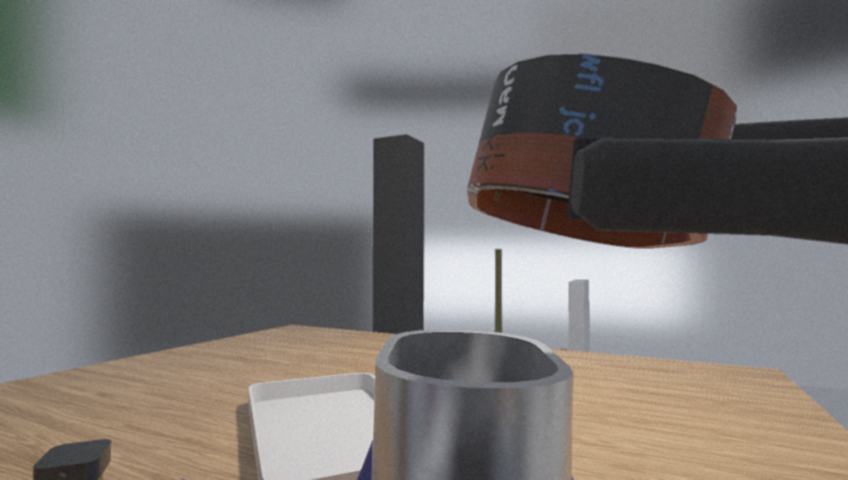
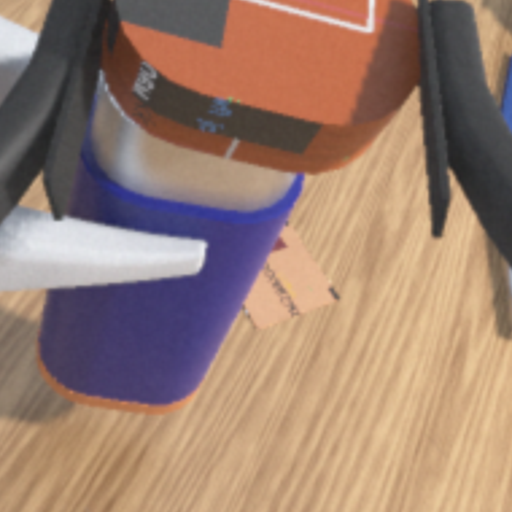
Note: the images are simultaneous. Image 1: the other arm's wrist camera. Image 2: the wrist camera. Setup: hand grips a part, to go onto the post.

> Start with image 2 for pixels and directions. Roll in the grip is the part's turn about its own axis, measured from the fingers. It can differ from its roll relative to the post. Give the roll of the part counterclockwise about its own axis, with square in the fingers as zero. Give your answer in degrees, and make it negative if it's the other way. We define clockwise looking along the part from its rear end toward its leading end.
-4
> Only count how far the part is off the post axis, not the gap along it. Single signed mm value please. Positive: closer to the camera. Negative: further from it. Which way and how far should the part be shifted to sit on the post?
-14.7
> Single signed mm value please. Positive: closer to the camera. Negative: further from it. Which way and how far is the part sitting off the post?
14.7
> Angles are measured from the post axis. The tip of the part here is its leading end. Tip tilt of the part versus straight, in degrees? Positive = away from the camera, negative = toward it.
+12°
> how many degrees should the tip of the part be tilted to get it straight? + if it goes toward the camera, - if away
+12°
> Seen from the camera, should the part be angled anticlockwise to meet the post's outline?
Yes
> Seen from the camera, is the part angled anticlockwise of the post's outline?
No
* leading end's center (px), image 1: (566, 222)
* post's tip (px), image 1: (468, 351)
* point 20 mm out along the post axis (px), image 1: (472, 227)
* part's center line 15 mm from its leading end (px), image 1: (588, 133)
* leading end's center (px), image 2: (246, 69)
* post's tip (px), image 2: (214, 88)
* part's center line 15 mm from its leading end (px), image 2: (272, 17)
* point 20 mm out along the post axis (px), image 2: (242, 11)
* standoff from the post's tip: 21.3 mm
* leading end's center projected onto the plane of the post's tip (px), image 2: (214, 151)
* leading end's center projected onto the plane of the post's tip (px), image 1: (563, 354)
